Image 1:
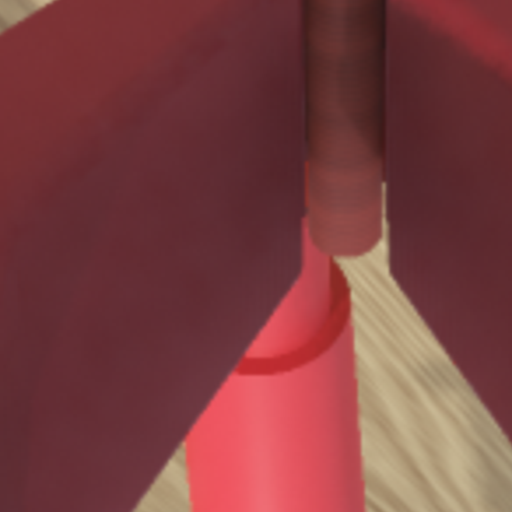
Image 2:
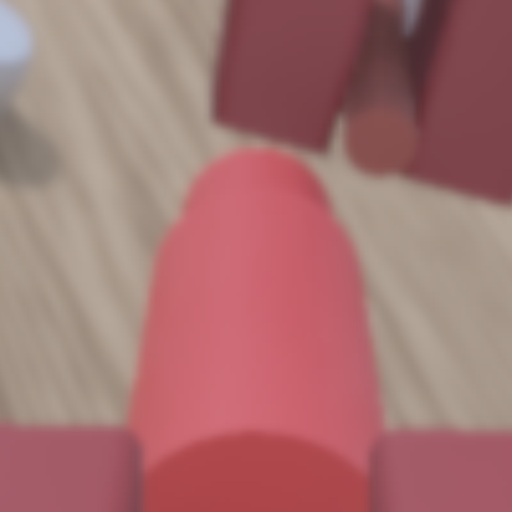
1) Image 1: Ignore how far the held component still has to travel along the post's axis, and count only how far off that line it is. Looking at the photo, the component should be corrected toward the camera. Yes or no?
Yes
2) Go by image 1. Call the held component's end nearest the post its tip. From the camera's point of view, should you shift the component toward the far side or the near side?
The near side
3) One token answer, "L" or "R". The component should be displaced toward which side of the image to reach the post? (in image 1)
R
